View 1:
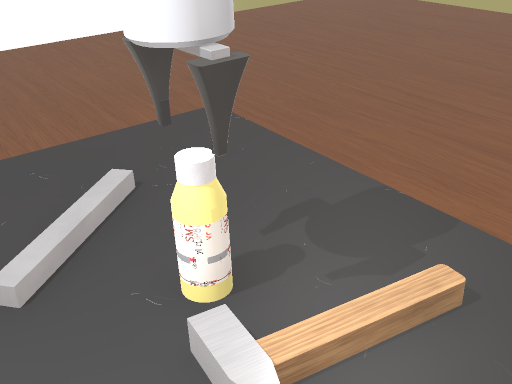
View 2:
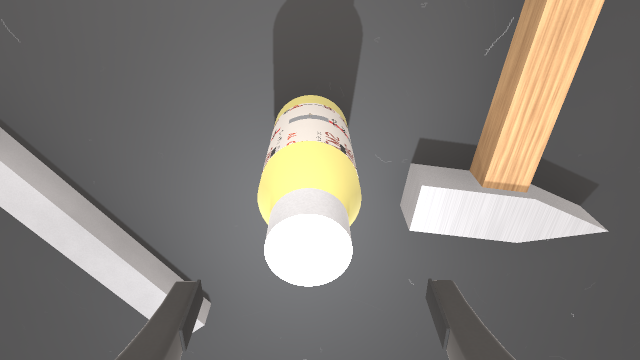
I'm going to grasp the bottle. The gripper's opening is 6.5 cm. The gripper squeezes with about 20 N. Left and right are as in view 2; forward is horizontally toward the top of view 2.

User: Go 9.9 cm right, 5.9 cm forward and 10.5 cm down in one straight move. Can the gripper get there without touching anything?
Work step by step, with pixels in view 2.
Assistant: Path of the gripper's tip: [314, 288] to [532, 27]
Height above the table: 12.6 cm to 2.2 cm
After 2.8 cm, a finger hits the bottle at [267, 239].
Answer: No.
